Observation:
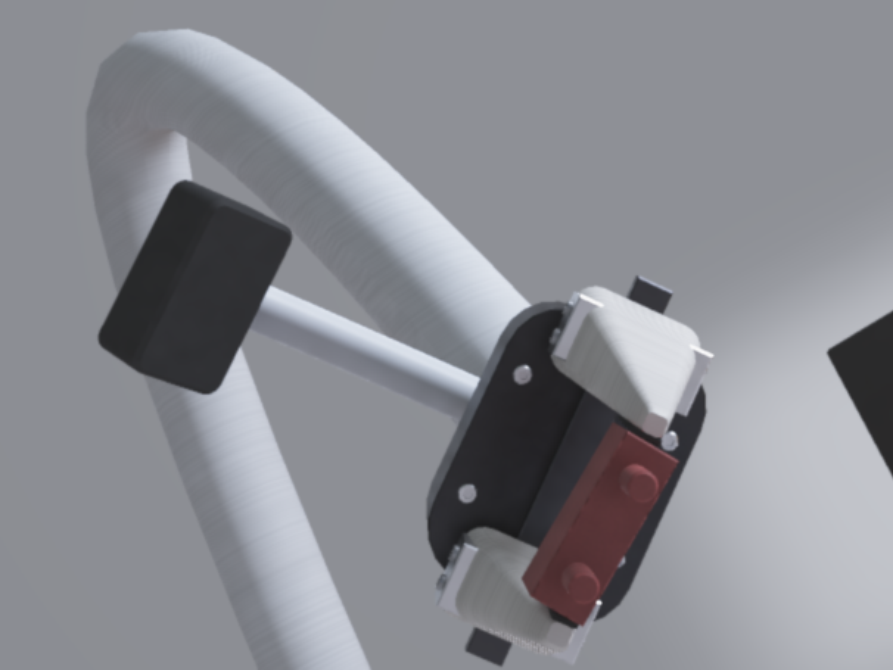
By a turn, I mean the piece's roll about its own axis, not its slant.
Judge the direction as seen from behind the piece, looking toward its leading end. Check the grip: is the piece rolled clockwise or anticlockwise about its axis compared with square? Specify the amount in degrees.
anticlockwise, 6°

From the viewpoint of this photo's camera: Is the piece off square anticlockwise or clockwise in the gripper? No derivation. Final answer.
clockwise

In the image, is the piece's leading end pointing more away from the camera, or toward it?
toward

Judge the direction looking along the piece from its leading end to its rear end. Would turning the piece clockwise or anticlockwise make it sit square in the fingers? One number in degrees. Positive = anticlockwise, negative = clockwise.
6
